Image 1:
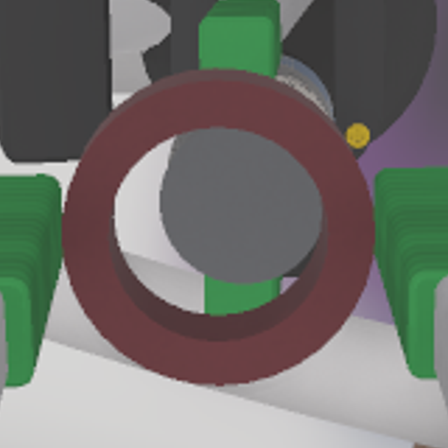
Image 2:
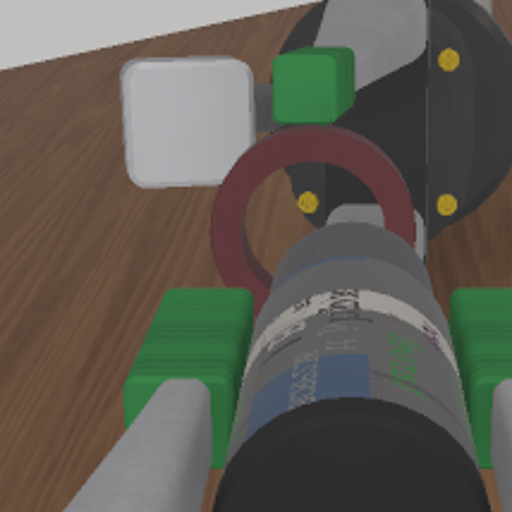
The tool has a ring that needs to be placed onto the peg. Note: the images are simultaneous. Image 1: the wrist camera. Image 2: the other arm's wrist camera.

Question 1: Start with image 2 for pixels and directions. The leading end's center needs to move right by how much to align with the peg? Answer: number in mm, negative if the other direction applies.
5.4

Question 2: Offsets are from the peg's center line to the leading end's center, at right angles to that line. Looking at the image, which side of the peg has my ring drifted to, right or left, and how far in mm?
Left, 5.4 mm

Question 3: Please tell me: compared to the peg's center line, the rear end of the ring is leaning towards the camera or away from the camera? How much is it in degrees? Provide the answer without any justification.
Away, 4 deg

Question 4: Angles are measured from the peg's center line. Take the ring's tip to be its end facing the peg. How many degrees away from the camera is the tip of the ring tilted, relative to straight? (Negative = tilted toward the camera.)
-4°
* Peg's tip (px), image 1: (242, 203)
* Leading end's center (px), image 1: (218, 214)
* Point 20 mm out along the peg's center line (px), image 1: (230, 245)
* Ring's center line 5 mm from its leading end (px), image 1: (218, 226)
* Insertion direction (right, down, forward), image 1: [0.07, -0.20, 0.98]
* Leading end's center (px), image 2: (313, 233)
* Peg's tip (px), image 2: (351, 300)
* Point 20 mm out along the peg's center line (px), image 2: (351, 255)
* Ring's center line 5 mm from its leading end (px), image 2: (313, 227)
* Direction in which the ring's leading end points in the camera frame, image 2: [0.00, 0.22, -0.98]
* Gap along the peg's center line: 29.1 mm
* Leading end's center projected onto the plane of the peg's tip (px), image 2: (306, 296)
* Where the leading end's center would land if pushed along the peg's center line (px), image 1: (236, 158)

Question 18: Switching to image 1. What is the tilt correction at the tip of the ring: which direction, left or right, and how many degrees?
Right, 4°

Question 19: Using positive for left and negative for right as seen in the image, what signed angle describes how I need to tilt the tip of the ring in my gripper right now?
-4°
